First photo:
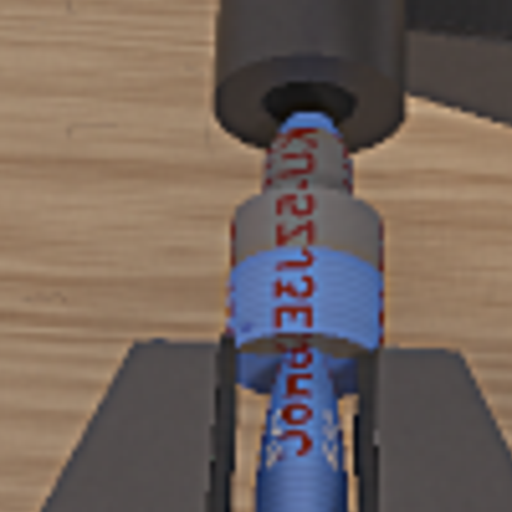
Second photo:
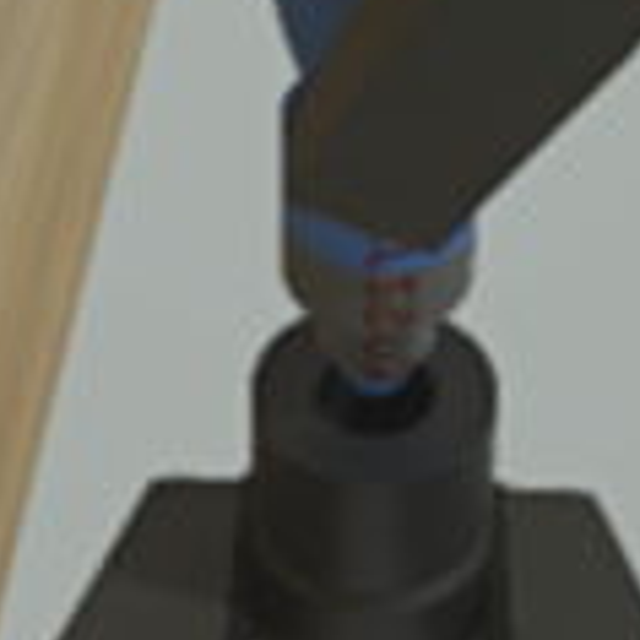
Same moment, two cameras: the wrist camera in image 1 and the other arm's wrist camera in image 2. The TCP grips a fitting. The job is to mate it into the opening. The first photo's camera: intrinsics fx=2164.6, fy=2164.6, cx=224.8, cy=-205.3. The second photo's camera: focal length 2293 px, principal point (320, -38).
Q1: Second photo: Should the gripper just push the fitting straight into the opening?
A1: Yes. It's lined up and straight, so guide it straight in.
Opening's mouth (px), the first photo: (309, 107)
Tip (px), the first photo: (309, 123)
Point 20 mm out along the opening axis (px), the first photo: (303, 378)
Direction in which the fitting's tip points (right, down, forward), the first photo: [0.04, -0.77, 0.64]
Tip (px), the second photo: (374, 371)
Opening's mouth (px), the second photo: (374, 388)
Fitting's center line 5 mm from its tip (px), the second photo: (376, 305)
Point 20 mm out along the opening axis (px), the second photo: (381, 103)
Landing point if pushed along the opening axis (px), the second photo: (374, 388)
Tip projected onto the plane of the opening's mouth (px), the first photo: (309, 107)
